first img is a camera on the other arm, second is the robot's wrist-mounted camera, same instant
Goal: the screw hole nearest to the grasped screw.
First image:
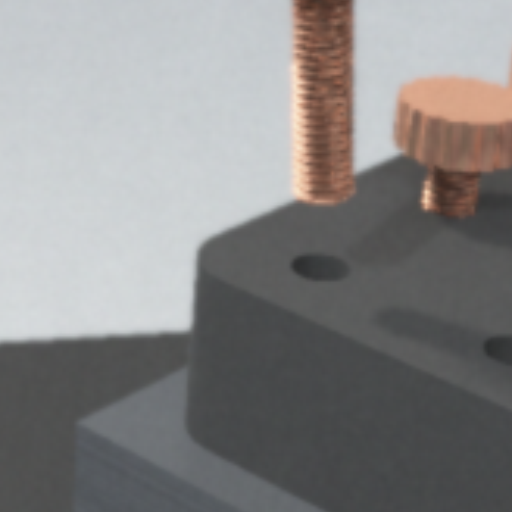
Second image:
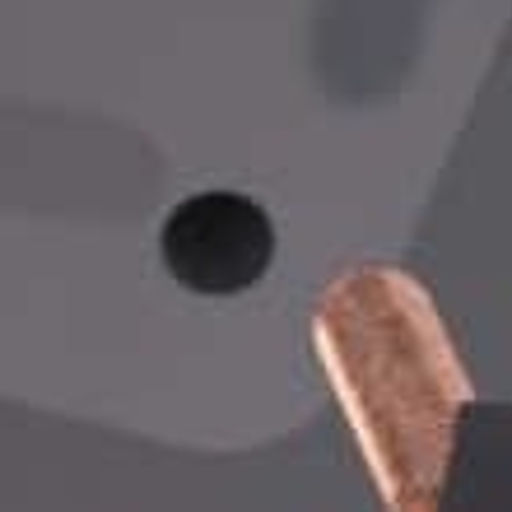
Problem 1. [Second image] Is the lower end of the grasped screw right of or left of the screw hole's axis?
right
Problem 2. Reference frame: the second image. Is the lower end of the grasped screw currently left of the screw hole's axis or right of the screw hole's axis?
right
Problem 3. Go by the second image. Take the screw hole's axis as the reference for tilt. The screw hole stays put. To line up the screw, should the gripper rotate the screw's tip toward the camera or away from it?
Rotate the tip 6° away from the camera.
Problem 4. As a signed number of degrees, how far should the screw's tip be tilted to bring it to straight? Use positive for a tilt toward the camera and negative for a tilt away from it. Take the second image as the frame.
-6°
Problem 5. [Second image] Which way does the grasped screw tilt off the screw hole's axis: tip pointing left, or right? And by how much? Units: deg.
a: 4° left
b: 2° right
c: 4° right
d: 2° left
d
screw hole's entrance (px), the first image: (320, 267)
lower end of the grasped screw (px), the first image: (324, 192)
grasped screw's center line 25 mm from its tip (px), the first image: (322, 7)
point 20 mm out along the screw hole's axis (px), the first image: (335, 131)
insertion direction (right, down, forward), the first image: [-0.07, 0.89, 0.46]
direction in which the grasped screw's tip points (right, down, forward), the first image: [0.04, 0.88, 0.48]
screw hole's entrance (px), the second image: (218, 244)
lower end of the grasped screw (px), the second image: (369, 315)
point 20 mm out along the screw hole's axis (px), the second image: (259, 375)
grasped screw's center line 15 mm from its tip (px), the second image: (426, 440)
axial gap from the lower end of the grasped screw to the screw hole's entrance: 14.7 mm
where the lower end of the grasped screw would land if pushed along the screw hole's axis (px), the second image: (332, 223)
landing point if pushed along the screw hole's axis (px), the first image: (313, 294)
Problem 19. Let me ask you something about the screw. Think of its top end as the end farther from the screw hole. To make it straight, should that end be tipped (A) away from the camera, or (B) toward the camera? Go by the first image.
A
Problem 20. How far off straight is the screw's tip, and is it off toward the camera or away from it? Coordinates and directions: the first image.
2°, away from the camera
